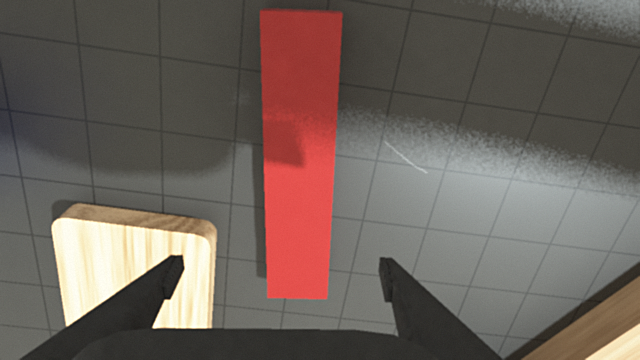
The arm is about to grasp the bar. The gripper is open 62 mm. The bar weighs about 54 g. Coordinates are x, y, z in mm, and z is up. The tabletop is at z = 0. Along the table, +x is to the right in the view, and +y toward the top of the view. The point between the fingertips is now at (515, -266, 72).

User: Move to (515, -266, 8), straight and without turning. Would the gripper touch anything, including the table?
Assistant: No
